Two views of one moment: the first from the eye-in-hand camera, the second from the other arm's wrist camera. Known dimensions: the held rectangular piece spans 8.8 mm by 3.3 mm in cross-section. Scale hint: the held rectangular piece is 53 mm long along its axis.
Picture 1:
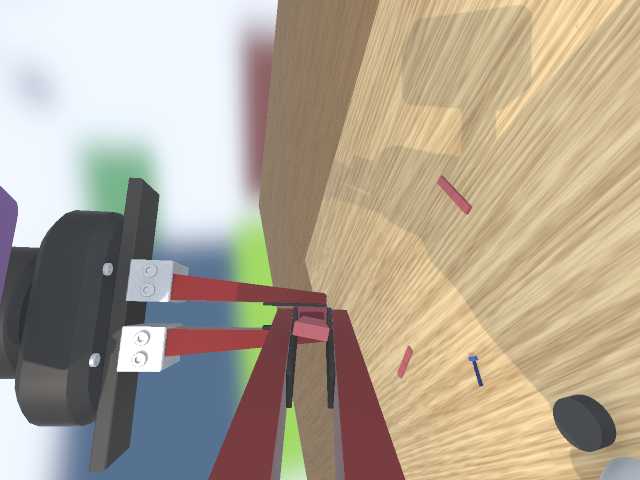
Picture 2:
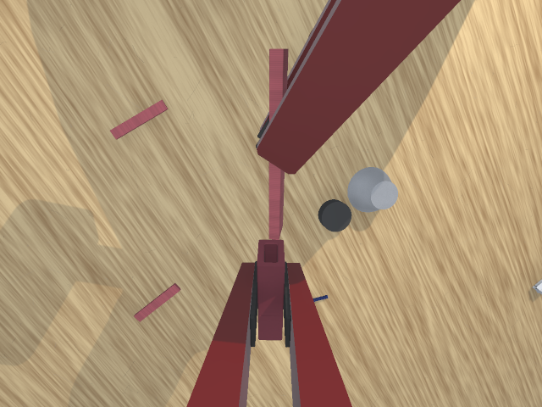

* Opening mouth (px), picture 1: (311, 317)
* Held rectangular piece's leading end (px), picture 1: (313, 322)
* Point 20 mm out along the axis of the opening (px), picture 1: (311, 319)
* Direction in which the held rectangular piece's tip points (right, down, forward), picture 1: [-0.01, 0.19, 0.98]
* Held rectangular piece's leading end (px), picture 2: (276, 231)
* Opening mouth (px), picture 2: (271, 252)
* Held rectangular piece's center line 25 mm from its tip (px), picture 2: (277, 158)
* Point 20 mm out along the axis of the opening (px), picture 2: (271, 199)
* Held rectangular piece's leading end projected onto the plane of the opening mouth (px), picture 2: (275, 250)
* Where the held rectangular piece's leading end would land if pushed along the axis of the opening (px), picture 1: (313, 321)
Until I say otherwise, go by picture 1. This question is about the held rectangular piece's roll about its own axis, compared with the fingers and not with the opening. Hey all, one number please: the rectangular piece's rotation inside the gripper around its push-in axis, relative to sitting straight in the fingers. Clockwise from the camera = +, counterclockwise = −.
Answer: 9.8°
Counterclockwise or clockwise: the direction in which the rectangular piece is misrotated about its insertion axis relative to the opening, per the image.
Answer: clockwise
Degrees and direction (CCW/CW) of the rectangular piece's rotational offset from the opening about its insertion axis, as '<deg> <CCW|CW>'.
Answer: 9.8 CW
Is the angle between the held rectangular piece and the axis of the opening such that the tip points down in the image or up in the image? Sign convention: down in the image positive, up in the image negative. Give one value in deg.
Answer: 0.0
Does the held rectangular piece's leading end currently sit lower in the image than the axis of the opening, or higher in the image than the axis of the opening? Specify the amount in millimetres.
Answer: 1.6 mm lower
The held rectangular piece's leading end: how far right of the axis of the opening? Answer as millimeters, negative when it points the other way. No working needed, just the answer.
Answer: +0.6
